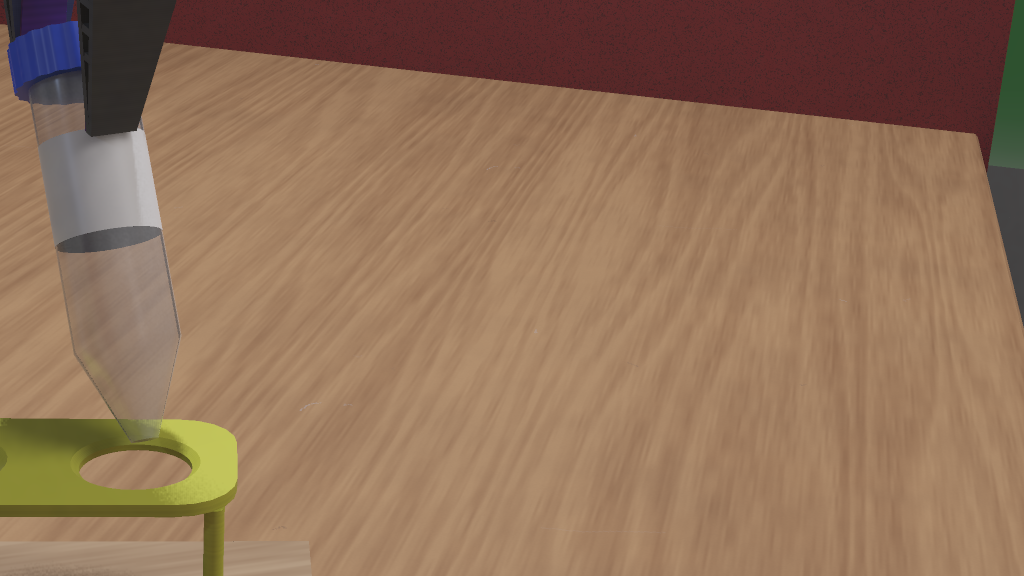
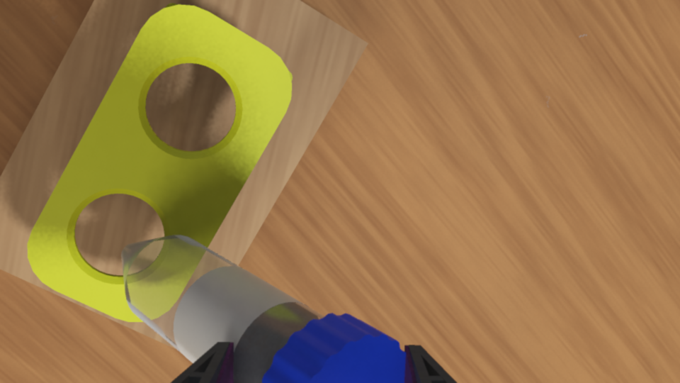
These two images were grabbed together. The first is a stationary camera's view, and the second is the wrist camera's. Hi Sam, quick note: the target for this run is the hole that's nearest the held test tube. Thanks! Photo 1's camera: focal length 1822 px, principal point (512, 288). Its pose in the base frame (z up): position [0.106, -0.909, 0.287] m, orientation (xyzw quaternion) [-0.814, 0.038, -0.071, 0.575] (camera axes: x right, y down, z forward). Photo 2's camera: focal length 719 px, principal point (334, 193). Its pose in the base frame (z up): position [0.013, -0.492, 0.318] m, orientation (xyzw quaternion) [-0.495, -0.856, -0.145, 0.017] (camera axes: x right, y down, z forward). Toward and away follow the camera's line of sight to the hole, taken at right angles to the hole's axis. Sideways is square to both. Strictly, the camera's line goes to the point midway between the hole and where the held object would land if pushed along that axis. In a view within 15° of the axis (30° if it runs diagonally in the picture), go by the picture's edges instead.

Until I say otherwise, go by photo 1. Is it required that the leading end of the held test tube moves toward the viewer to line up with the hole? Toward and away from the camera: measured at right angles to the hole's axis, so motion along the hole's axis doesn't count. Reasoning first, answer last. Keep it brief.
Photo 1: tip at (144, 440), hole at (135, 461)
Photo 2: tip at (131, 253), hole at (119, 237)
Let g be the gap along the axis, d the offset away from photo 1's camera, and s the offset to the right in photo 1
s ≈ 2.2 mm
In photo 1 it looks 5.4 mm out along the axis: 0.91 g + 0.42 d = 5.4
In photo 2 it looks 5.4 mm across the axis (right is positive): 1.0 d - 0.09 s = 5.4
Solving: g = 3.4 mm, d = 5.6 mm
Answer: Yes

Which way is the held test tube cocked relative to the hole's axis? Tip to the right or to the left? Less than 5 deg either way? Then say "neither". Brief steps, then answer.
Tip at (144, 440)
50 mm back along its center line: (110, 249)
If it were straight, that would be at (146, 253)
The difference has a component of 35.8 px to the left
At about 4.07 px/mm, that's 35.8 / 4.07 = 8.8 mm
Its back end leans asin(8.8 / 50) = 10° that way, so its tip points to the right
Answer: Right

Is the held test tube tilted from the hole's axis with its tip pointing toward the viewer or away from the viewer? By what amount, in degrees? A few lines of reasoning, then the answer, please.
If it were straight, the held test tube would be seen about 66° from end-on
It's seen about 95° from end-on
Its back end leans 95 - 66 = 29° away from the viewer, so its tip points toward the viewer
Answer: Toward, 29 deg
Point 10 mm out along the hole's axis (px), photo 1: (136, 425)
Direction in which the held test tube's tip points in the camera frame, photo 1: [0.20, 0.97, -0.13]
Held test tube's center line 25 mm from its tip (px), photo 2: (169, 279)
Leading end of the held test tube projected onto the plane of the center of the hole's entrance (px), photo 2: (132, 250)
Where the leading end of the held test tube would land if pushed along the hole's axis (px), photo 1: (144, 452)

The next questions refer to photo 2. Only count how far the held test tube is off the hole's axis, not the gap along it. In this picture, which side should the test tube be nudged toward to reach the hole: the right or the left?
It should be nudged toward the left.

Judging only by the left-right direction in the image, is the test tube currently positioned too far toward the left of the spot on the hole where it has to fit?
No
